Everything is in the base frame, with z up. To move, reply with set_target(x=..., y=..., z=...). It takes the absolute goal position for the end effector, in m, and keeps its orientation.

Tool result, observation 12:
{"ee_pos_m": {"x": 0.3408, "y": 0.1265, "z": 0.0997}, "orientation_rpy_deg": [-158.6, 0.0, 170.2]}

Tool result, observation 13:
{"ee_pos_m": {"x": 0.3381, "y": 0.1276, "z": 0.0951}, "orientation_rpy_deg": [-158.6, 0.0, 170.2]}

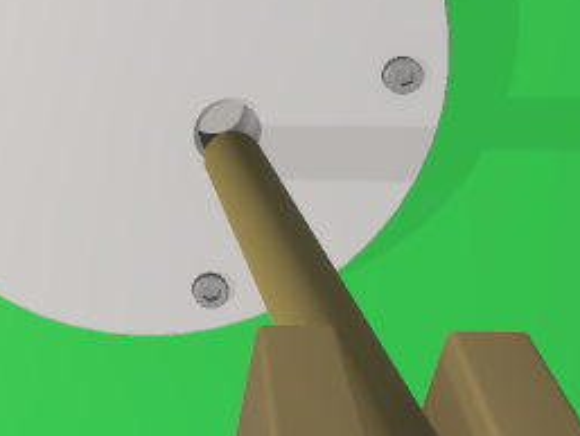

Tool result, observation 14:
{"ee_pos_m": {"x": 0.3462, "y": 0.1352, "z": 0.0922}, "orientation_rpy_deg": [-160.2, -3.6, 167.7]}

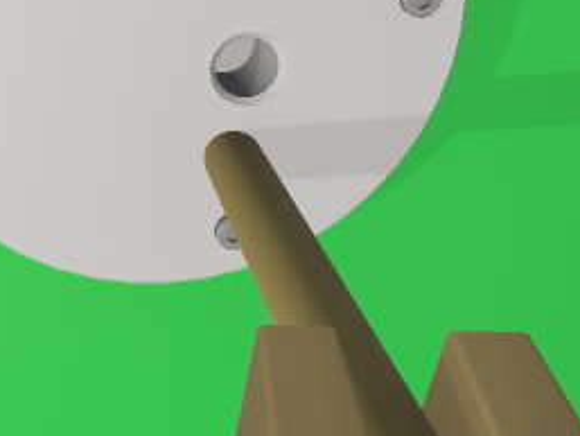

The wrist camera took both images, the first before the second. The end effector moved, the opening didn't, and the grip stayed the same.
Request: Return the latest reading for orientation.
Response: [-160.2, -3.6, 167.7]
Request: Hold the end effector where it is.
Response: set_target(x=0.3462, y=0.1352, z=0.0922)
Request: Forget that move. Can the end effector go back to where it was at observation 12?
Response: set_target(x=0.3408, y=0.1265, z=0.0997)
